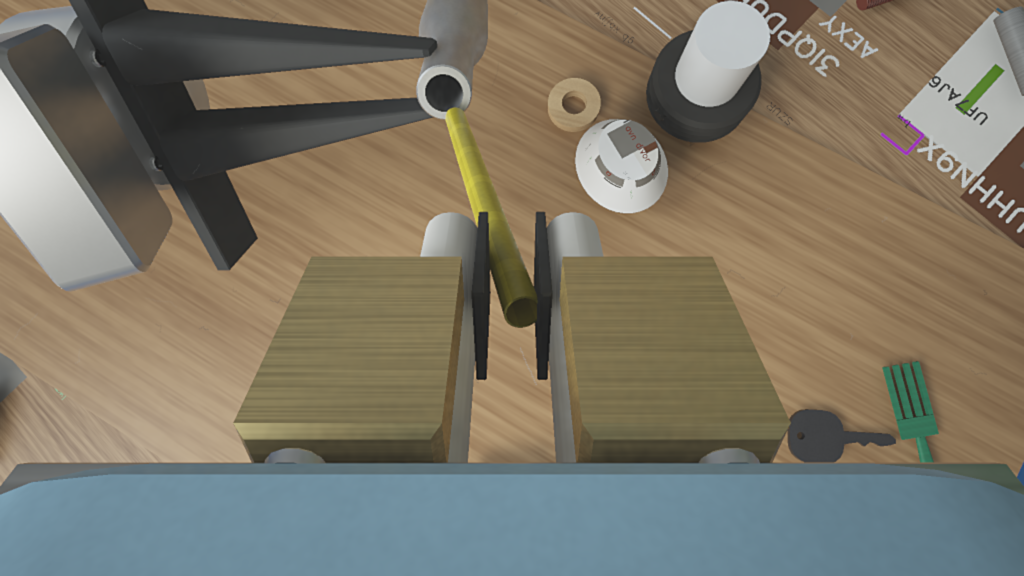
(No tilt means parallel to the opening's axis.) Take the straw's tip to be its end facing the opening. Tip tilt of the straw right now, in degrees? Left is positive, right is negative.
+8°

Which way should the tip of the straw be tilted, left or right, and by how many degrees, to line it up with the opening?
Right, 8 degrees

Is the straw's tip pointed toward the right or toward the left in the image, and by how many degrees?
Toward the left, 8°

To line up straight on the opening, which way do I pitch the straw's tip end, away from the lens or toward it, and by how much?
Toward the lens, 6°

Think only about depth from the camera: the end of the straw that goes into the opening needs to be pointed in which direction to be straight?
Toward the camera

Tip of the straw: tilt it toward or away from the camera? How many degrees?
Toward, 6°

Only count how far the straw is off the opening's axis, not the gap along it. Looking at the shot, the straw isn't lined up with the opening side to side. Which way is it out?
Right

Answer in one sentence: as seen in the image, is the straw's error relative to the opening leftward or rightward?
Its error is rightward.

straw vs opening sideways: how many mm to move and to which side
3.9 mm, left

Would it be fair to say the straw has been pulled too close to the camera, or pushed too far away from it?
pushed

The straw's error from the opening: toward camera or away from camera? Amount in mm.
Away from camera, 5.6 mm.

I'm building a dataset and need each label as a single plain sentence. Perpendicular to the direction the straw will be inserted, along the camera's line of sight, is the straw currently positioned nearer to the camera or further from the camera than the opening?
It is positioned further from the camera.
